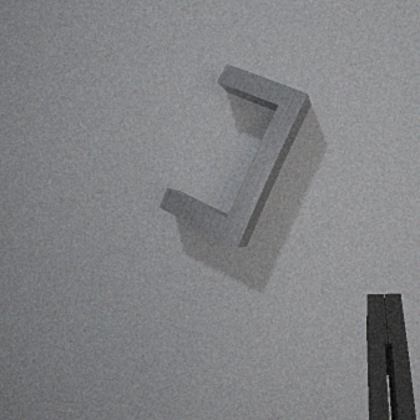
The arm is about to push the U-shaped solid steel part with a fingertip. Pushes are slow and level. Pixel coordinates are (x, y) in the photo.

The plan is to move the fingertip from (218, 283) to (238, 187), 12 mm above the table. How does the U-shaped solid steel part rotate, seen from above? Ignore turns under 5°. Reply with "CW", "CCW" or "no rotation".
no rotation
